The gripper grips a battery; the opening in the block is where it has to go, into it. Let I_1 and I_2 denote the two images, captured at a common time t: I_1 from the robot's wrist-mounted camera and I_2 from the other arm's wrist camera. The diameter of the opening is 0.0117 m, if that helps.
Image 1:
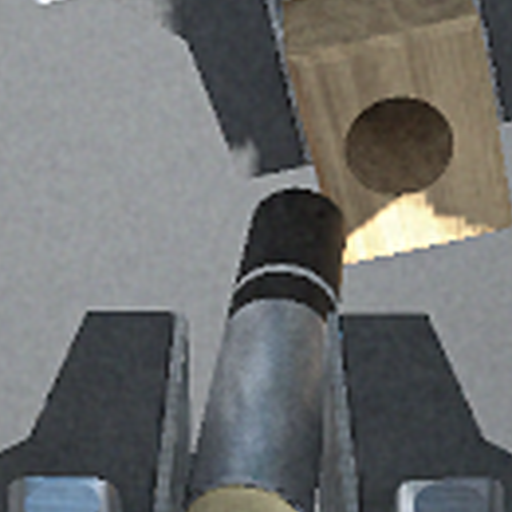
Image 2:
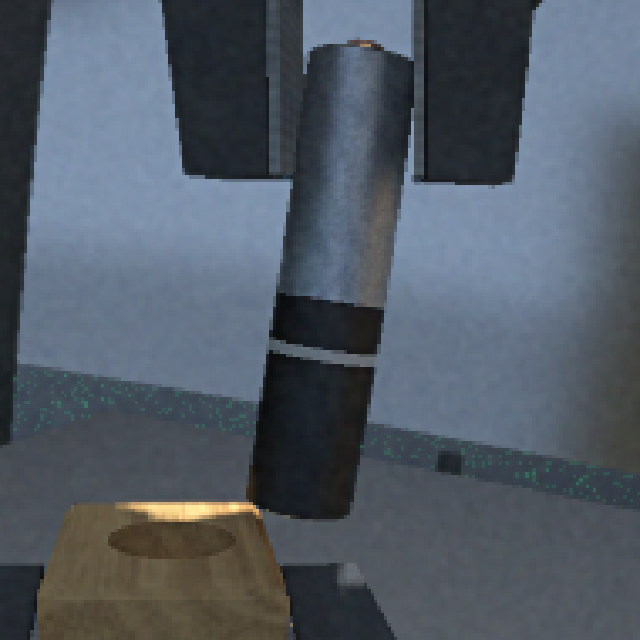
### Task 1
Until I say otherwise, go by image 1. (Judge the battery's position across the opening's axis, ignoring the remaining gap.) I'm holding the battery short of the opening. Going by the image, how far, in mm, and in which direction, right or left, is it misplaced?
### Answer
11.9 mm, left
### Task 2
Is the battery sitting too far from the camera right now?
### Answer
Yes
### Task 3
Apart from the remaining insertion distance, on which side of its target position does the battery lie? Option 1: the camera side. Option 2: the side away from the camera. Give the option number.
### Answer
2
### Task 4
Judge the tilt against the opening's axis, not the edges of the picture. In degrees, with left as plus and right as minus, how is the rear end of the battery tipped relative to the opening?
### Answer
+7°
